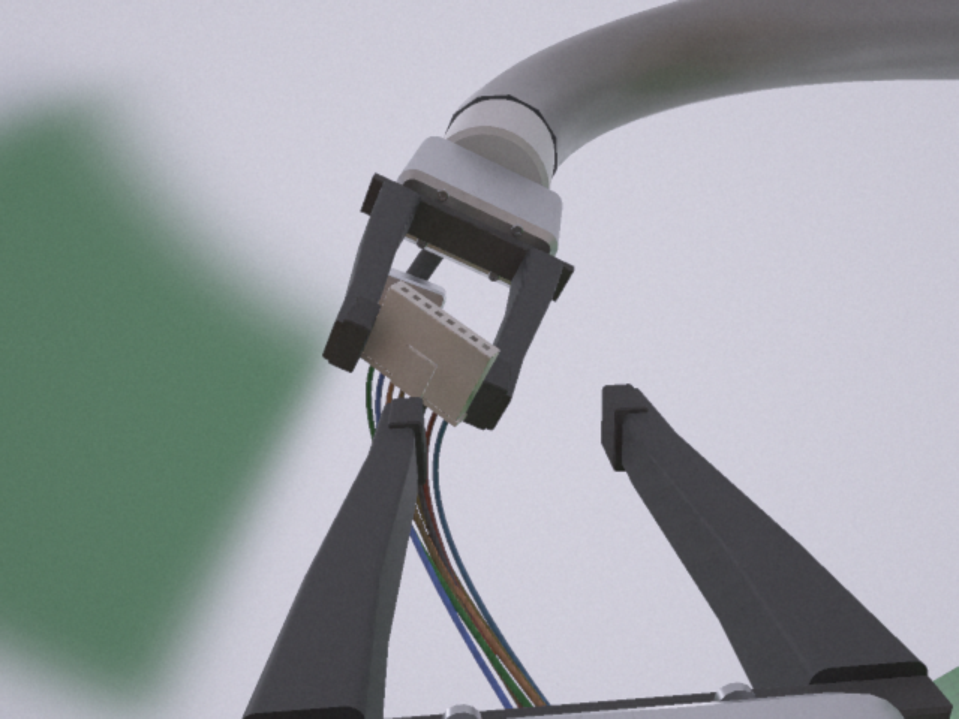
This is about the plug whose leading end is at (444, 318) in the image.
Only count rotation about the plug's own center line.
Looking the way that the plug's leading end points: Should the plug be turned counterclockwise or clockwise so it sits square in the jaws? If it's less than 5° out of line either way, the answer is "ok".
Clockwise
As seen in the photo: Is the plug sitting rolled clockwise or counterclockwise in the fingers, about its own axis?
Clockwise
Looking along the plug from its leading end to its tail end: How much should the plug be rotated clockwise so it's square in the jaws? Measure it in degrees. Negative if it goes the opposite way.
-21
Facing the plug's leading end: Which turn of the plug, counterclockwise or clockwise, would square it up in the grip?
Counterclockwise
